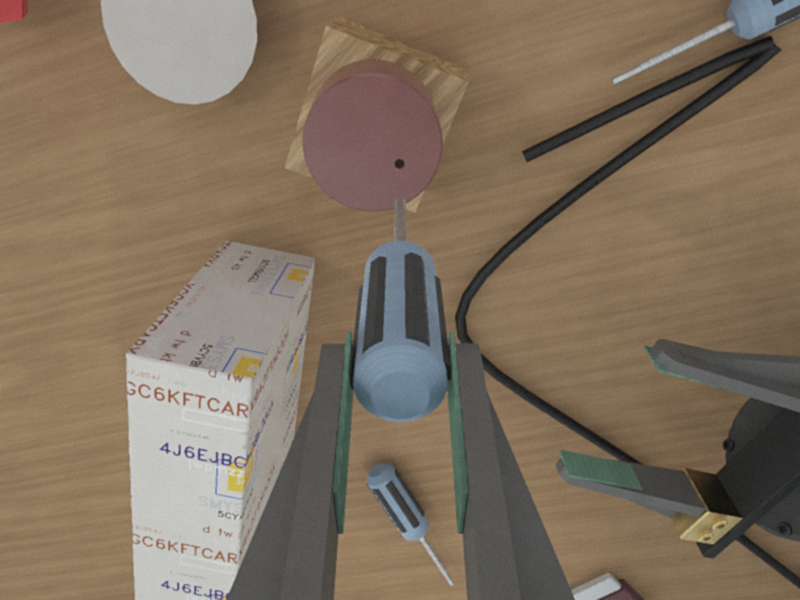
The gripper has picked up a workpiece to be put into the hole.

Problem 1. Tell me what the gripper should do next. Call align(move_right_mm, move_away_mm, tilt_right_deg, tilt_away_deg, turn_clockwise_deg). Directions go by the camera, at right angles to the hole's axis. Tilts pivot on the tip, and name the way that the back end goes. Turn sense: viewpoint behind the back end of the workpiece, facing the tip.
align(0.6, -1.0, 1, 1, 20)
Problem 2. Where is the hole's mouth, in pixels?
(399, 163)
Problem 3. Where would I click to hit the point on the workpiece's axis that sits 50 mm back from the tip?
(400, 284)
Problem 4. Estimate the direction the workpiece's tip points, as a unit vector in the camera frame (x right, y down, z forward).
[0.00, -0.48, 0.88]
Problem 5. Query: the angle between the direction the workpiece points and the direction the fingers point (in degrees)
13 deg
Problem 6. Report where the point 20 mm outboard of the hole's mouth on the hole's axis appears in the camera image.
(401, 185)
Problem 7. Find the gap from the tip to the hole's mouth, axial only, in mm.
29.2 mm
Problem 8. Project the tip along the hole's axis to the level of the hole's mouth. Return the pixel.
(398, 167)
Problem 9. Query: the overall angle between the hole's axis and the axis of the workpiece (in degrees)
2 deg
